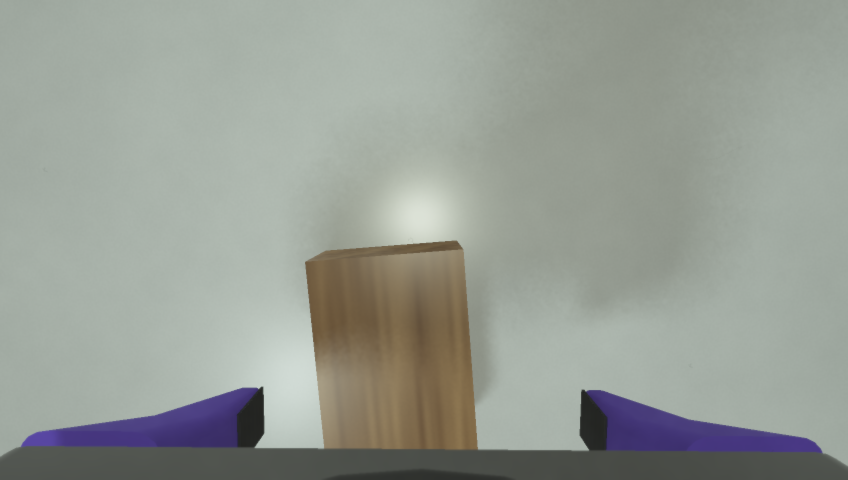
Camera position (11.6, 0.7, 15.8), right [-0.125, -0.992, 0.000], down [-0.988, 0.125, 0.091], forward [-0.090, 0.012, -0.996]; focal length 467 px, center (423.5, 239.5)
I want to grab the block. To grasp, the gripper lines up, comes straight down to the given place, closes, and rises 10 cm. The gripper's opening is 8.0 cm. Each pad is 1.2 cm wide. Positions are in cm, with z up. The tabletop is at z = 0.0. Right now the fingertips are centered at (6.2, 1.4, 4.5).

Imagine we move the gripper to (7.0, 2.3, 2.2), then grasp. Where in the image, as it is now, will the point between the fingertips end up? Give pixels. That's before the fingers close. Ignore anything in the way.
(391, 354)

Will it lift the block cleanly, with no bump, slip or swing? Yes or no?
Yes
